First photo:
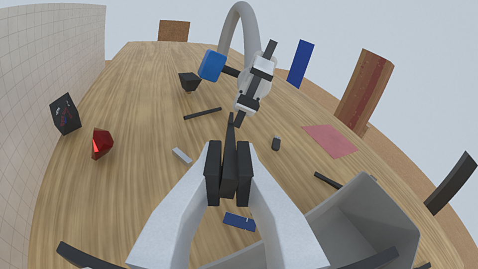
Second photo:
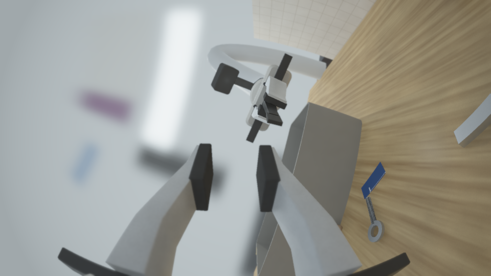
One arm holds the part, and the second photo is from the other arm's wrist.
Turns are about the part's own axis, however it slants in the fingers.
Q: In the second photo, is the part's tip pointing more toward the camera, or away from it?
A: toward

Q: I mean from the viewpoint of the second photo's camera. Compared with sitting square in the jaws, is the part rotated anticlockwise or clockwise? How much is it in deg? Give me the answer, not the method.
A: anticlockwise, 10°

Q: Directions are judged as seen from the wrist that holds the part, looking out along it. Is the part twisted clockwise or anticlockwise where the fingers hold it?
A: clockwise
